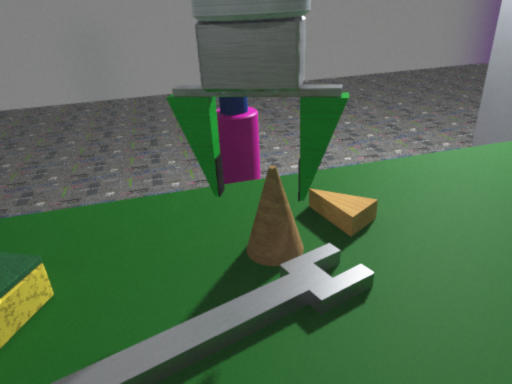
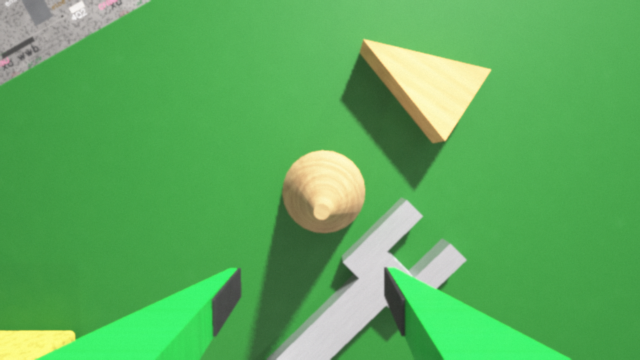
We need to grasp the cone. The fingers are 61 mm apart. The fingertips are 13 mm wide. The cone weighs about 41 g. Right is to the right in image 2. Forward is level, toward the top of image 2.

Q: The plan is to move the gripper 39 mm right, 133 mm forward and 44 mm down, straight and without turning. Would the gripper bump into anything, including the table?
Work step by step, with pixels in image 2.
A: Path of the gripper's tip: (312, 281) to (388, 9)
Height above the table: 71 mm to 27 mm
Nothing is in the way.
Answer: No.
